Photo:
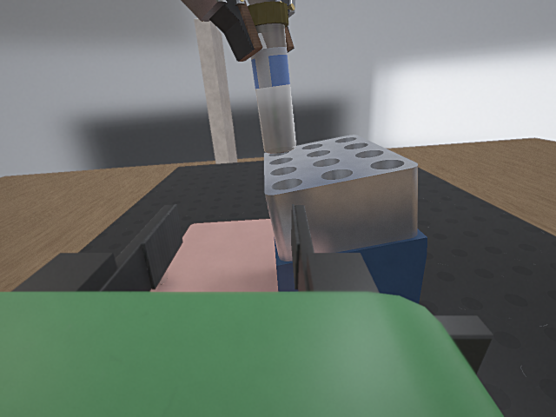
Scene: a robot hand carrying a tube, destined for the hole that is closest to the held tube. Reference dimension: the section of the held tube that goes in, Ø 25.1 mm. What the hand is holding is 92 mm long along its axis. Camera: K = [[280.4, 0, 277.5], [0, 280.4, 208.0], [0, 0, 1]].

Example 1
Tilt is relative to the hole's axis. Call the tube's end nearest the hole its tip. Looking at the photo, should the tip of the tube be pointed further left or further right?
It should be pointed further right.
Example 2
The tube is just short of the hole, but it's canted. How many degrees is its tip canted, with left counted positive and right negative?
+4°
